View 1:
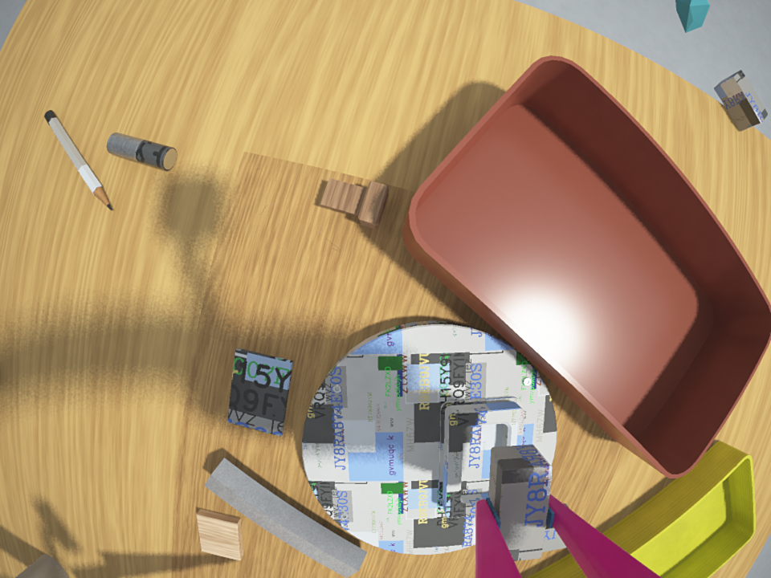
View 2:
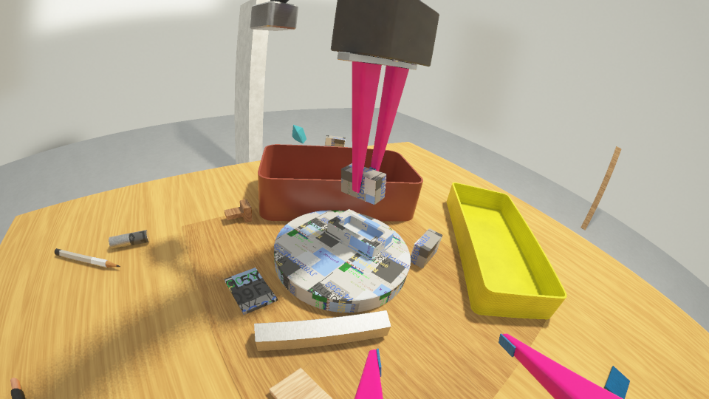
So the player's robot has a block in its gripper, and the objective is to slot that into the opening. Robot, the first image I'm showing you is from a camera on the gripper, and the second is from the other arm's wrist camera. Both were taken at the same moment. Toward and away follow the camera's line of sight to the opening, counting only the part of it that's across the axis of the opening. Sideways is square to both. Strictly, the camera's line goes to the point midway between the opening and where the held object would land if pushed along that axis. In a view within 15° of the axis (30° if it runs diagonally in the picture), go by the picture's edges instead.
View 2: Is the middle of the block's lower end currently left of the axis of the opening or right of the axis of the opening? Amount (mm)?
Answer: 3.9 mm left
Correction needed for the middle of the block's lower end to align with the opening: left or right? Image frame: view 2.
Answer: Right
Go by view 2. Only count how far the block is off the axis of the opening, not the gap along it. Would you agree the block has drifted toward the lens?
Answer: No
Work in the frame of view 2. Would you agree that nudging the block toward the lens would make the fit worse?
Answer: No
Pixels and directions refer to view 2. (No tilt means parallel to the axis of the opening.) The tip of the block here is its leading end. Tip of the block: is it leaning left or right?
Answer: Right.
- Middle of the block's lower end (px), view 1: (509, 489)
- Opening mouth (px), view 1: (484, 466)
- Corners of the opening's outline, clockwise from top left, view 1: (464, 427), (509, 424), (502, 501), (460, 505)
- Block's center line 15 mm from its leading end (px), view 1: (517, 505)
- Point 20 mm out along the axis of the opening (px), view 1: (494, 485)
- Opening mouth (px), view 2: (360, 226)
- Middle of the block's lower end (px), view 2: (362, 194)
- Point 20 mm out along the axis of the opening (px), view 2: (363, 210)
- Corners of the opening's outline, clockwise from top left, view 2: (337, 221), (350, 214), (384, 231), (372, 241)
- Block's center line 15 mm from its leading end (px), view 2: (363, 180)
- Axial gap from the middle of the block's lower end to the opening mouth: 35.4 mm
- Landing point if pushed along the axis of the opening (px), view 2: (357, 223)
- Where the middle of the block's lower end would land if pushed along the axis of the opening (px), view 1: (489, 455)
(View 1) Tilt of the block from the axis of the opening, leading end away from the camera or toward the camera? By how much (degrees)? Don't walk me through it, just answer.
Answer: 6° away
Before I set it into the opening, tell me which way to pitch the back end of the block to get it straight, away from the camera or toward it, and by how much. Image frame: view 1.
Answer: Away from the camera by 6°
